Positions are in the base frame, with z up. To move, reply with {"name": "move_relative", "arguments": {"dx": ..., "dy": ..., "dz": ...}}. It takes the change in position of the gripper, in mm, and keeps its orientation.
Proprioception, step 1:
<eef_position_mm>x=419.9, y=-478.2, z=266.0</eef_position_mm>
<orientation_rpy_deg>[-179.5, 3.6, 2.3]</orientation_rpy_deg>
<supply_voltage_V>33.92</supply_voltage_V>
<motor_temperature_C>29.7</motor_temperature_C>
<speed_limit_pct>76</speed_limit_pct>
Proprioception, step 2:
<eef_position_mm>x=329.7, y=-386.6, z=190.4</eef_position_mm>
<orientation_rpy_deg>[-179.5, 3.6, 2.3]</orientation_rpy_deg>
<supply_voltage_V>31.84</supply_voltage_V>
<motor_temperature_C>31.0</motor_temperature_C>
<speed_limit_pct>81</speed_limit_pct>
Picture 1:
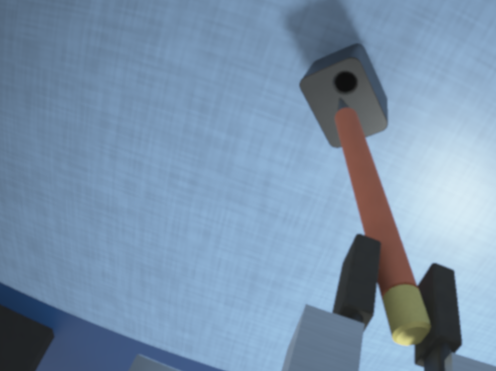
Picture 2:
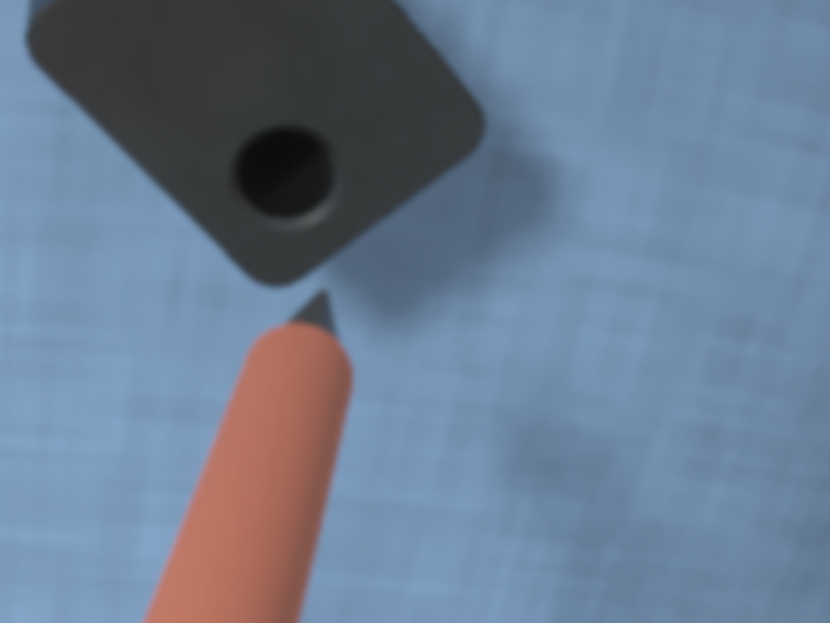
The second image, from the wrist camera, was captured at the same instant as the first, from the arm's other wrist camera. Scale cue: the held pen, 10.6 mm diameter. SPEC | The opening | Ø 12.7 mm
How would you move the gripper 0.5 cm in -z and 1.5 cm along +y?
{"name": "move_relative", "arguments": {"dx": 0.0, "dy": 15.0, "dz": -5.0}}

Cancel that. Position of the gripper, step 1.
x=419.9, y=-478.2, z=266.0
